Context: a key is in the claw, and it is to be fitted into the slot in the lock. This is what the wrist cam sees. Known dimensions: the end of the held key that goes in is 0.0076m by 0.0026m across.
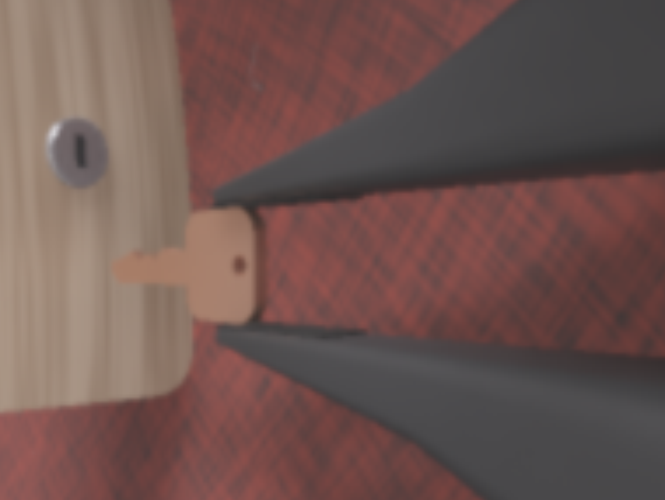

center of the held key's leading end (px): (115,266)

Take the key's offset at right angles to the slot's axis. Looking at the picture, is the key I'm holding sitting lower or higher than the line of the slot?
lower

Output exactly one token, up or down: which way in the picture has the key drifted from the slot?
down
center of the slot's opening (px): (80,151)

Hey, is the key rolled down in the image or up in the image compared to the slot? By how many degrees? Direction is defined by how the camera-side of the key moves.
Hard to tell from this view: somewhere between 19° up and 12° down. I'd look again from closer, or from another side.
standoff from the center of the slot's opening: 6.4 mm
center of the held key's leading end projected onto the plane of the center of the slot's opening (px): (101,266)
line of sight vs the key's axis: 33°

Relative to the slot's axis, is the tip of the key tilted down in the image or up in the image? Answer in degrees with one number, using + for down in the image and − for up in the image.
0
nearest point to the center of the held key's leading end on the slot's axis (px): (93,148)
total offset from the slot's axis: 27.9 mm
